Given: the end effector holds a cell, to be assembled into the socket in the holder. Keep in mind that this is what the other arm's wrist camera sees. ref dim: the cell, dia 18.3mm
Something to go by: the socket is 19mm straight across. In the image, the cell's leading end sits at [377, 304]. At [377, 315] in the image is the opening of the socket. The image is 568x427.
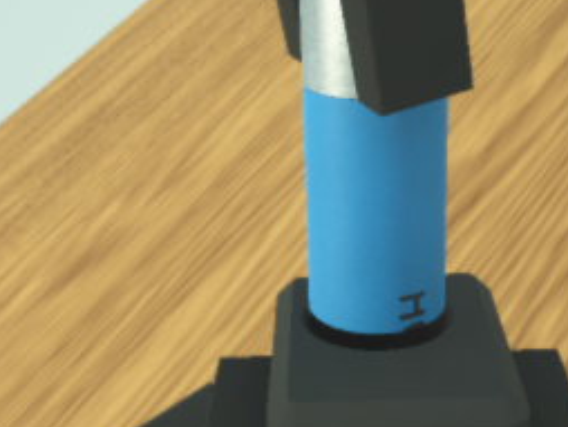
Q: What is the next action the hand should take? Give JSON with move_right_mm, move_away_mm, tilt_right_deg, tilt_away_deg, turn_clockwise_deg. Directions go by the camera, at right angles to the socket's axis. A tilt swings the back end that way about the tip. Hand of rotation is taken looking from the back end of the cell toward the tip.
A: {"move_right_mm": 0.0, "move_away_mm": 0.0, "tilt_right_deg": 0, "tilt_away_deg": 0, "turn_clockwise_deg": 0}
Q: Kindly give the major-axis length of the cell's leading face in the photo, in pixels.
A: 135 px
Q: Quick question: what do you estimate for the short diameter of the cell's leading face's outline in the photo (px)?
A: 58 px
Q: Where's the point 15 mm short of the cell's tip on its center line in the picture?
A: [376, 201]
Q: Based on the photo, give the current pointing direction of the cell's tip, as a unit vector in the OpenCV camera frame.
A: [0.02, 0.93, 0.38]
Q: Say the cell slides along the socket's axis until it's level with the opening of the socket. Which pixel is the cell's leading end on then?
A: [377, 315]
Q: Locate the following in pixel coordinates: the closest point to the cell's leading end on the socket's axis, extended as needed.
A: [377, 304]
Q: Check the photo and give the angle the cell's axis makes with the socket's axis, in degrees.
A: 0 degrees
